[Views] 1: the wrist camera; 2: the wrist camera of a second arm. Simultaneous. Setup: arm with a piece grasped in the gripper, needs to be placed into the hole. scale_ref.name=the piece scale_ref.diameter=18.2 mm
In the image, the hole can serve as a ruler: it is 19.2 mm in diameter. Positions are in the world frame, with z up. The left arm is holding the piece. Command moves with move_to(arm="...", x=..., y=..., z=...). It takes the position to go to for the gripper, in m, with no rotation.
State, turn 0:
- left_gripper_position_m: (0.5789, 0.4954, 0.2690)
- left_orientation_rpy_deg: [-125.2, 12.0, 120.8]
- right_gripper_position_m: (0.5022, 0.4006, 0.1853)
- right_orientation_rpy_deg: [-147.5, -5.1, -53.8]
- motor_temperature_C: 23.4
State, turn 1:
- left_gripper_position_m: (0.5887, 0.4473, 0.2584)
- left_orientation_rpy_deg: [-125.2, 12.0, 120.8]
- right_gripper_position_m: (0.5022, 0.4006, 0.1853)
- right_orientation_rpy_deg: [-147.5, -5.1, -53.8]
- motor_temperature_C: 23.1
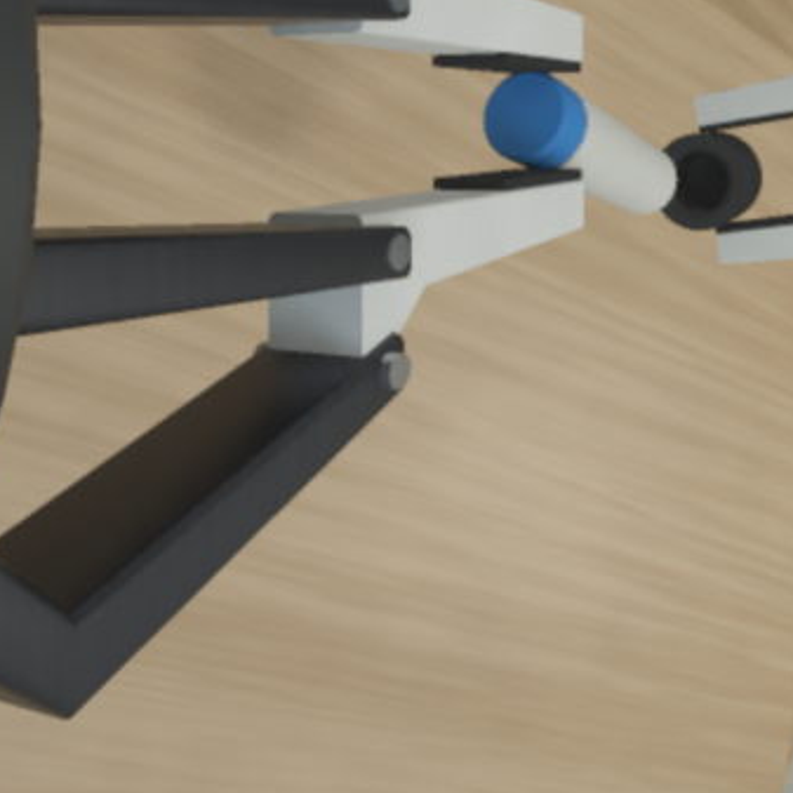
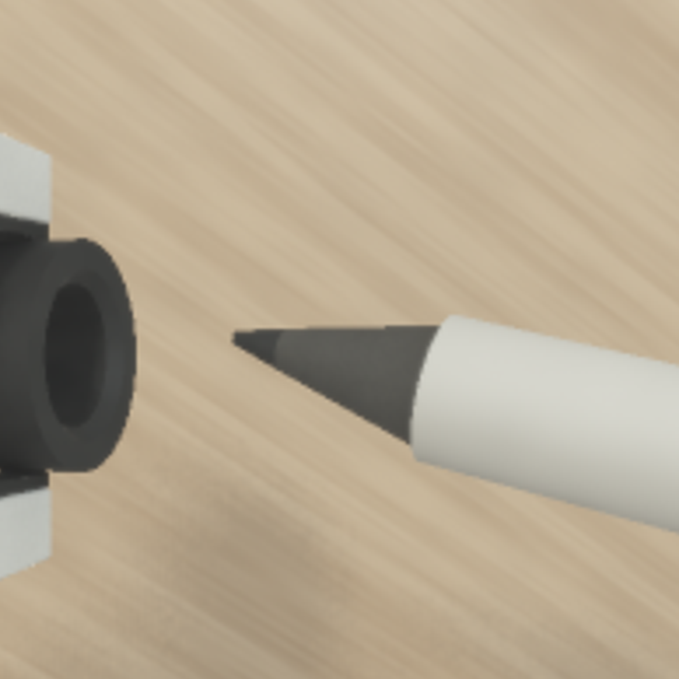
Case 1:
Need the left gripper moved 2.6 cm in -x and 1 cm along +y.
move_to(arm="left", x=0.5627, y=0.4573, z=0.2584)
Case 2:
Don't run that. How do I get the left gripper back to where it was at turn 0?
move_to(arm="left", x=0.5789, y=0.4954, z=0.2690)
